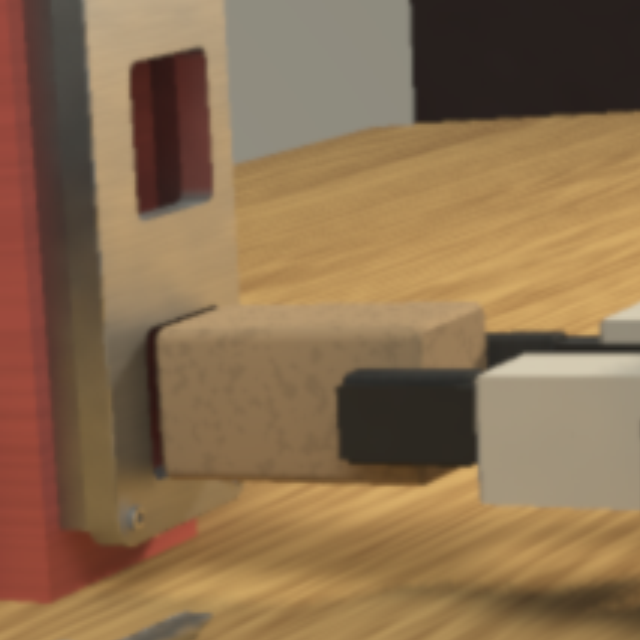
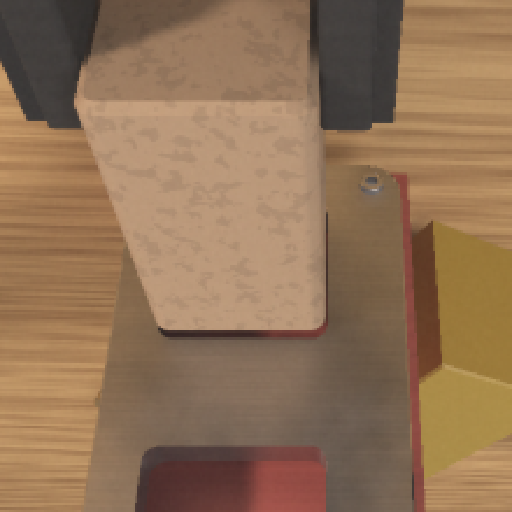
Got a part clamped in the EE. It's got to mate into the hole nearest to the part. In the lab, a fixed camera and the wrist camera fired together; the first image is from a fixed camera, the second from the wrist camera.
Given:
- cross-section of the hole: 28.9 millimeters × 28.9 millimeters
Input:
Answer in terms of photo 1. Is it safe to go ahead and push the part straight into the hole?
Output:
Yes. It's lined up and straight, so slide it straight in.

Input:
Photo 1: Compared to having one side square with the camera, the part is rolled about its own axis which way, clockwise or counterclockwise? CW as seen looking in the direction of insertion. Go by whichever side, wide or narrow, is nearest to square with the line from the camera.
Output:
counterclockwise
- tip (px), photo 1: (194, 391)
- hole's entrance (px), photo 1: (187, 391)
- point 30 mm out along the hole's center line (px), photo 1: (336, 393)
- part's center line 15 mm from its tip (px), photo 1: (267, 392)
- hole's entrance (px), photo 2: (246, 268)
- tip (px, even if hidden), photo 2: (245, 264)
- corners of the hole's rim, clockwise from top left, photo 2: (173, 204), (328, 205), (327, 338), (156, 338)
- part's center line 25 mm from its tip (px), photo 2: (228, 167)
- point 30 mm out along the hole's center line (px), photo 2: (227, 150)
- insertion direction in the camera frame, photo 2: [-0.02, 0.49, 0.87]
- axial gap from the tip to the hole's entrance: 1.3 mm
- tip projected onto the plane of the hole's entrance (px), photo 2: (246, 268)
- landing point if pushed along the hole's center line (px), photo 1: (187, 391)
